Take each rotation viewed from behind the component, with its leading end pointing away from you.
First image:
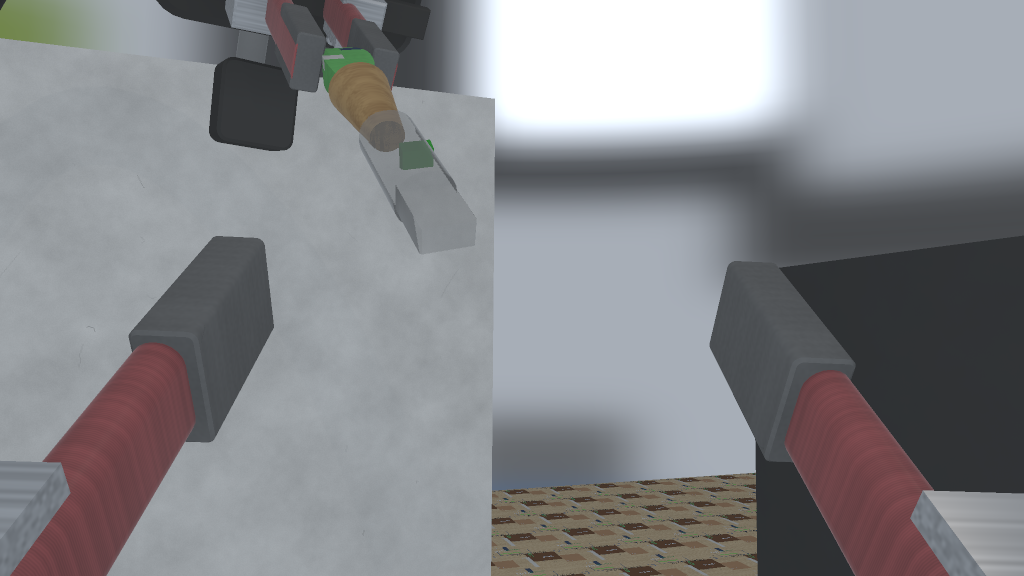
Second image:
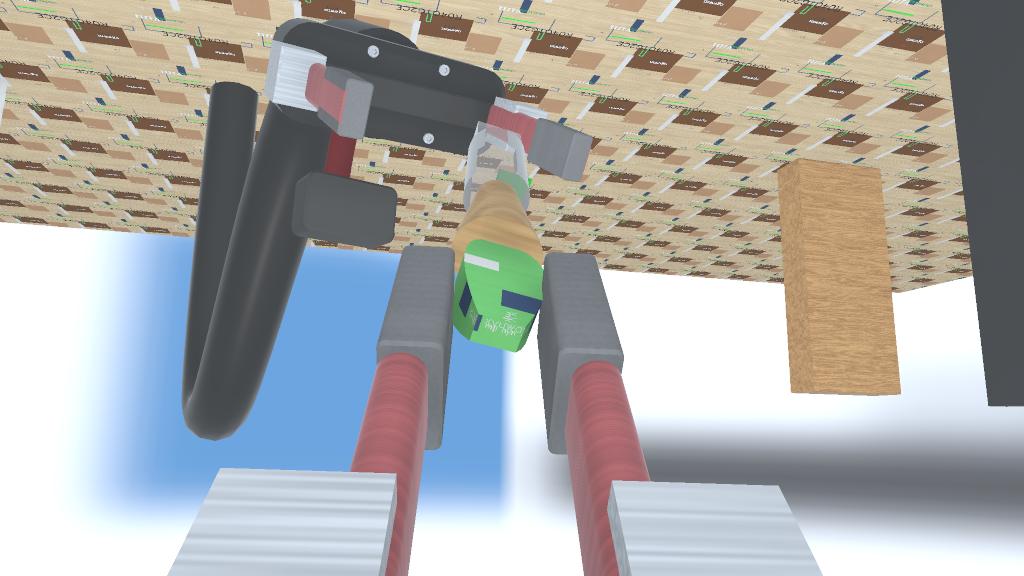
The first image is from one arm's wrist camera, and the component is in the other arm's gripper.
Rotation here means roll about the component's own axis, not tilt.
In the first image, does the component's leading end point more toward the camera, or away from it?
toward
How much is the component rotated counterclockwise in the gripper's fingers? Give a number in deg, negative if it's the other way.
-14
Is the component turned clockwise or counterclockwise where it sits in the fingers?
clockwise
